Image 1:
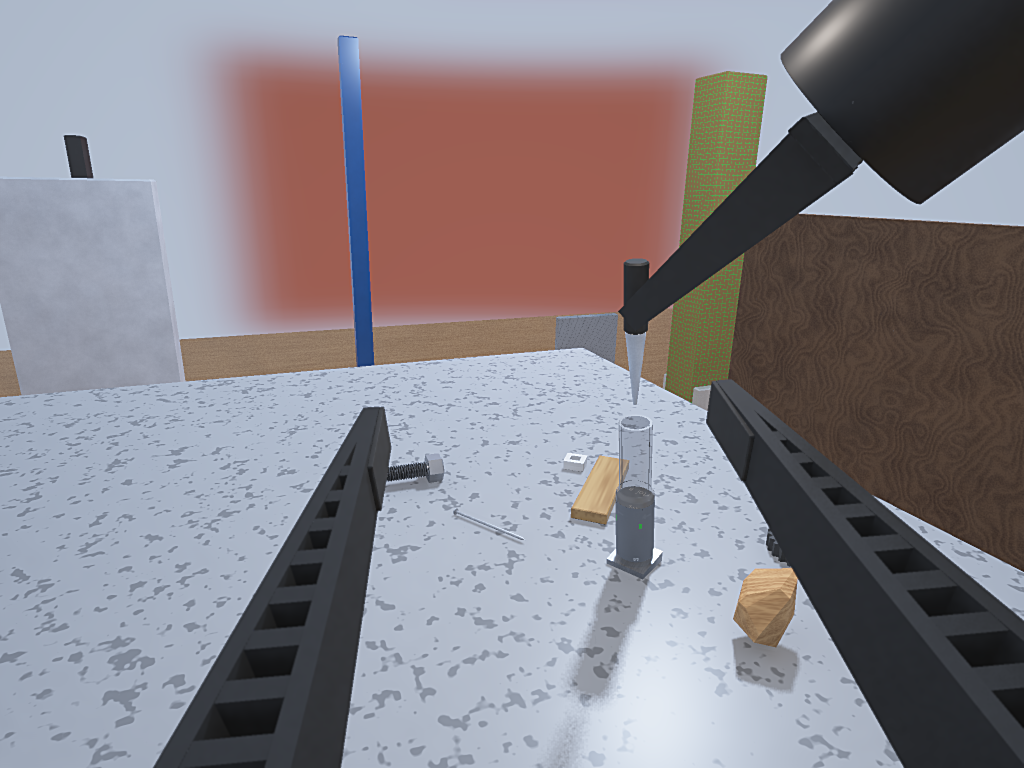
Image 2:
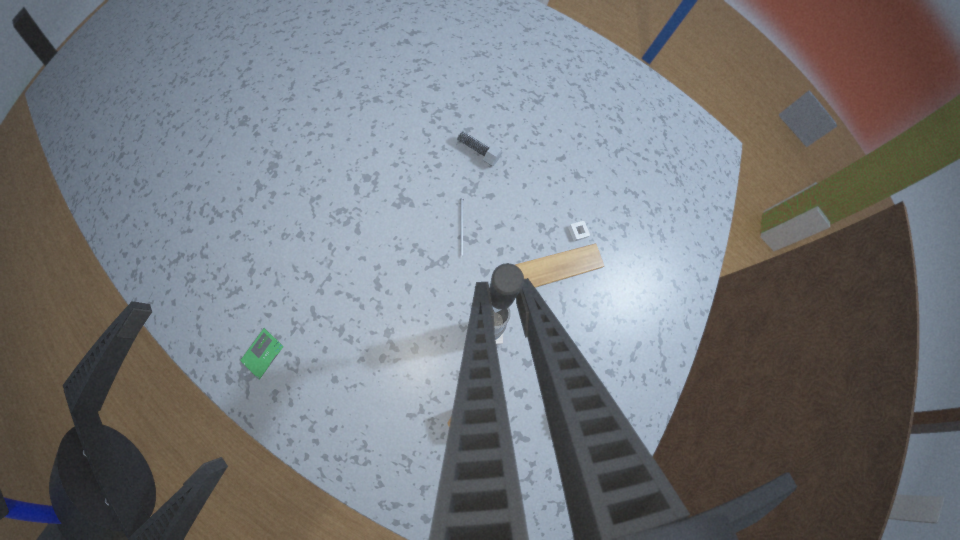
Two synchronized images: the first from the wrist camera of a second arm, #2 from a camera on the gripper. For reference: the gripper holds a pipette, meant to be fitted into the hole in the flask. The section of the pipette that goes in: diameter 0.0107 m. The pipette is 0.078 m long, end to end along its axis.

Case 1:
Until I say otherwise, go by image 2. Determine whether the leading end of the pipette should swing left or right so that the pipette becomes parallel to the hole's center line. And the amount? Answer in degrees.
0 deg
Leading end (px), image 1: (635, 404)
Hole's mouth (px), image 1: (635, 422)
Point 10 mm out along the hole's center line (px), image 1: (635, 406)
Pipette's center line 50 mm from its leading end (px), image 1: (635, 315)
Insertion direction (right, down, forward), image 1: [0.08, 0.91, 0.40]
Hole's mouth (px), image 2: (495, 313)
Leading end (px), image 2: (495, 310)
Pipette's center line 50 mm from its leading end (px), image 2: (502, 293)
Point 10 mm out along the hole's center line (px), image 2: (496, 311)
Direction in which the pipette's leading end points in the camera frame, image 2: [-0.01, 0.26, 0.97]
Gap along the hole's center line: 11.5 mm
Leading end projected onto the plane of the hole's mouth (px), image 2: (494, 313)
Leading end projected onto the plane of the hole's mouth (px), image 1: (634, 423)
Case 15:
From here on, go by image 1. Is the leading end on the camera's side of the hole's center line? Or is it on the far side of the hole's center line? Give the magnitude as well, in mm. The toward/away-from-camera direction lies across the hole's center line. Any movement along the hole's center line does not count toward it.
Camera's side, 0.6 mm
